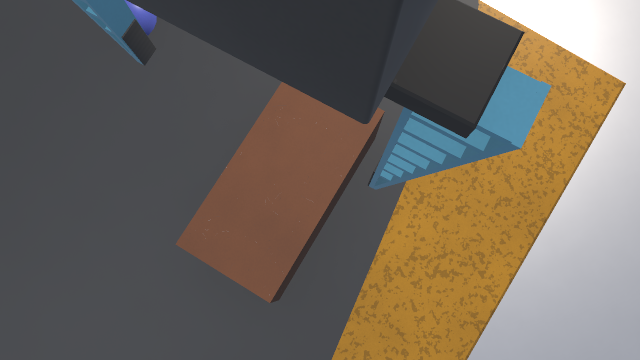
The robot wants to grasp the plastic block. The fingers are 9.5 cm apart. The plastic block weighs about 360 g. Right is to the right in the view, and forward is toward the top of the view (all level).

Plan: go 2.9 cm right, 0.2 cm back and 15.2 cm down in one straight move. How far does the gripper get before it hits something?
About 11.3 cm
